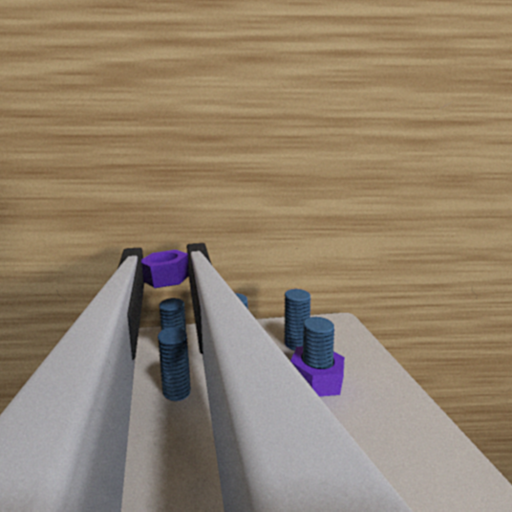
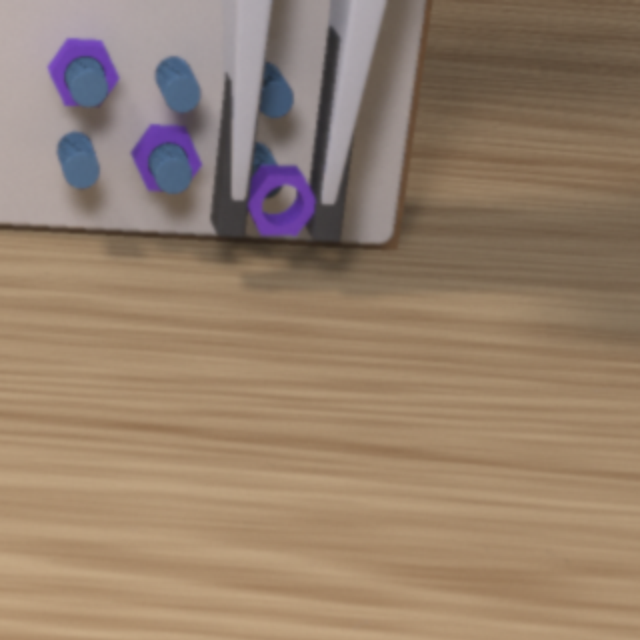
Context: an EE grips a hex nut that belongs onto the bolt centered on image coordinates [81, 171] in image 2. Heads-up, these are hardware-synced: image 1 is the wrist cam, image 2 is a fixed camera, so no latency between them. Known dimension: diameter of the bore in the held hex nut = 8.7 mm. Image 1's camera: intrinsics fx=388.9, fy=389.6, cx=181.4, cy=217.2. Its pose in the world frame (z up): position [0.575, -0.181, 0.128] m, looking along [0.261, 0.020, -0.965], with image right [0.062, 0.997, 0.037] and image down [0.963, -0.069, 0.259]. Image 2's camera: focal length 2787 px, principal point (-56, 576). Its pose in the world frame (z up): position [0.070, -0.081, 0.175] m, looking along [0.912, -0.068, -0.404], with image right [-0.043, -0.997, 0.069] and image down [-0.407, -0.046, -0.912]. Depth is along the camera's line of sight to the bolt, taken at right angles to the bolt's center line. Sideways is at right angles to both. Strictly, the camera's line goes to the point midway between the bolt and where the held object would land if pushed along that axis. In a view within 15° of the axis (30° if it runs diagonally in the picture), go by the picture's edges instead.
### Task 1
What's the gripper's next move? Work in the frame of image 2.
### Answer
Swing the hex nut's rear end 3° left and 5° towards the camera, pivoting on its leading end. Move the hex nut 35 mm left and 19 mm towards the camera. Then push it straight on.
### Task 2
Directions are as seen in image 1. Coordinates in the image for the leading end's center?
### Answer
(167, 279)
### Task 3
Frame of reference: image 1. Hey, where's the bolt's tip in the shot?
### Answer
(297, 293)
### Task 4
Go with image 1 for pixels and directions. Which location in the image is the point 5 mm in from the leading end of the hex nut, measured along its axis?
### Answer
(164, 263)
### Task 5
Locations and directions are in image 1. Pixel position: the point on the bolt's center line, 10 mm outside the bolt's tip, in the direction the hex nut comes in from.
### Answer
(298, 263)
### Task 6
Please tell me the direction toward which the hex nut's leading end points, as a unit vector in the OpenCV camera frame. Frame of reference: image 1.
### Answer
[0.14, 0.97, 0.21]
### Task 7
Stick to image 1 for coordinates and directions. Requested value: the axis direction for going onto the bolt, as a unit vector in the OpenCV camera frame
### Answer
[0.06, 0.96, 0.26]
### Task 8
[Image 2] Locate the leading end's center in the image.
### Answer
(275, 194)
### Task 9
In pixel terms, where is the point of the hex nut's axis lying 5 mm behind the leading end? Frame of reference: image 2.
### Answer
(280, 202)
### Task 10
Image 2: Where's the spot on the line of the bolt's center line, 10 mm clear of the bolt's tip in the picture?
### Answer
(86, 184)
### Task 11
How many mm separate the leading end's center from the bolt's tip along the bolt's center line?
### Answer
8 mm
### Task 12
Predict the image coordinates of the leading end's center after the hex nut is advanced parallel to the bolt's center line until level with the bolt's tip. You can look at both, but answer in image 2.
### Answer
(269, 183)
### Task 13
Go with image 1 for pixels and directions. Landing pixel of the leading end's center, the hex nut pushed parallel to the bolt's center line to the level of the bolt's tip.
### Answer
(169, 302)
